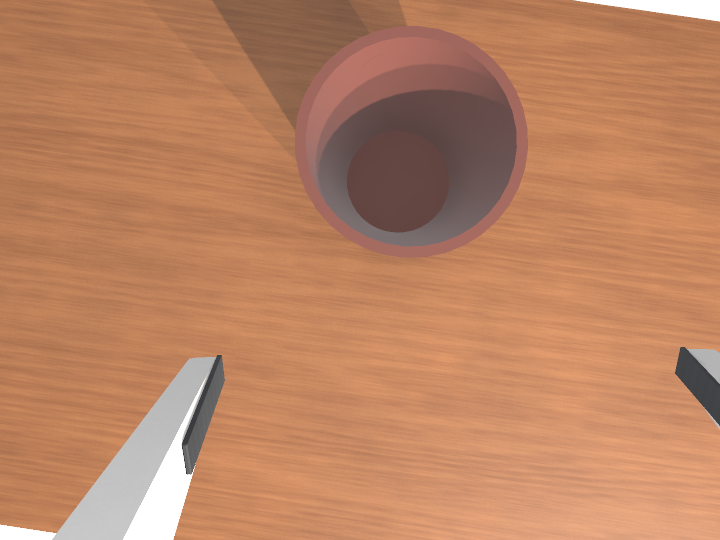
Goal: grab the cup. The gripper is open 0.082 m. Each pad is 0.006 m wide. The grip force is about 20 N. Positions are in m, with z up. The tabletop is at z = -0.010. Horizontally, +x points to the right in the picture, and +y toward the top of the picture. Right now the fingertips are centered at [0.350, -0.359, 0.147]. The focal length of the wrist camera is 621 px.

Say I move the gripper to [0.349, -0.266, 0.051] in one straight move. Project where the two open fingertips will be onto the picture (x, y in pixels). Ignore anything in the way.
[286, 55] and [528, 51]

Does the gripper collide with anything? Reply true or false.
false

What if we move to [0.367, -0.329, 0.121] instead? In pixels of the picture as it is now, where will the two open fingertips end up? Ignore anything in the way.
[326, 215] and [693, 209]

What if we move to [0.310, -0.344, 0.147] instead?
[4, 281] and [454, 274]
